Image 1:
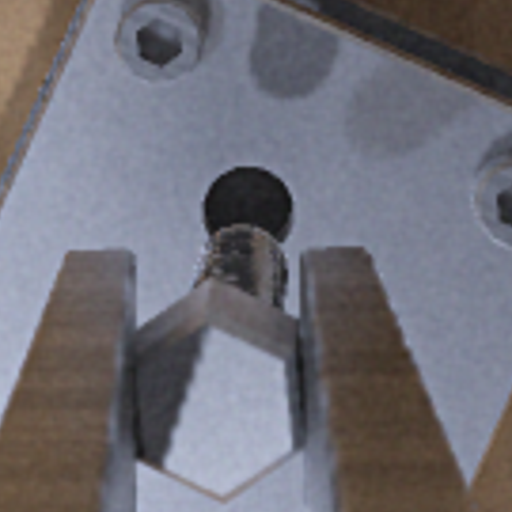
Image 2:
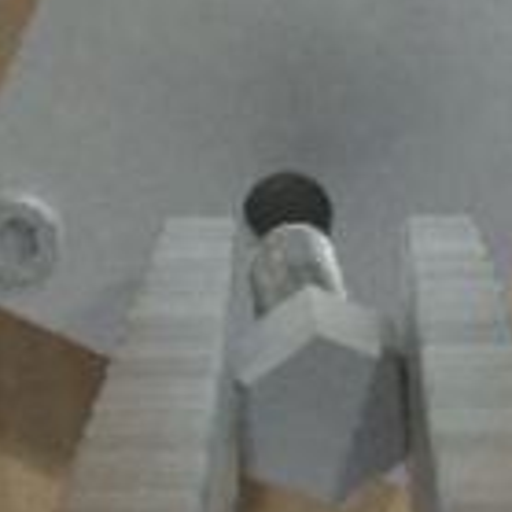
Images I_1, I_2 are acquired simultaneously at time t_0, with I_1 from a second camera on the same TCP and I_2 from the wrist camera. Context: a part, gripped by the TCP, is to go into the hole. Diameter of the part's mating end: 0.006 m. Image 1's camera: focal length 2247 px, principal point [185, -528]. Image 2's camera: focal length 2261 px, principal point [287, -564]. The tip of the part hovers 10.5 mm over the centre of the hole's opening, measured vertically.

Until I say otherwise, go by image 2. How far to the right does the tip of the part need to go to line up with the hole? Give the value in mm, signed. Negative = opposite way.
-0.5
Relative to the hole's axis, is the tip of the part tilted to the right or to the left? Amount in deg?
5° left
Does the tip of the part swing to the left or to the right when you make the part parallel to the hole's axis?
right
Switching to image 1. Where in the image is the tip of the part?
[243, 268]
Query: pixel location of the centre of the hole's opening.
[248, 212]
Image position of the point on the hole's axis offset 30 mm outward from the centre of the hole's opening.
[257, 379]
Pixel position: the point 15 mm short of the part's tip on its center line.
[225, 355]
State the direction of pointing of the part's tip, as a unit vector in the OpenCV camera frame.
[0.10, 0.01, 1.00]
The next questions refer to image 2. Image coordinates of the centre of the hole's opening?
[287, 217]
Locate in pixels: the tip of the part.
[294, 268]
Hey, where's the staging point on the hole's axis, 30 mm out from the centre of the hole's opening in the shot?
[282, 402]
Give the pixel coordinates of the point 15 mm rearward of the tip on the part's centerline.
[314, 362]
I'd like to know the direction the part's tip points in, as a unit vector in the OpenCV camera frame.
[-0.08, 0.01, 1.00]
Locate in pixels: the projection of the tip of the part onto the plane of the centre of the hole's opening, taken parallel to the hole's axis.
[295, 213]
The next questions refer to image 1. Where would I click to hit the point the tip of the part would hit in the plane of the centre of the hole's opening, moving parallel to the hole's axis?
[241, 217]
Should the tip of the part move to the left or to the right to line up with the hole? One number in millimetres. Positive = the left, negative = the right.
-0.5
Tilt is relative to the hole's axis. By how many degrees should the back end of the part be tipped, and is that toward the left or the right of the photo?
5°, toward the right.
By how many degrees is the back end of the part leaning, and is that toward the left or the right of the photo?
5°, toward the left.
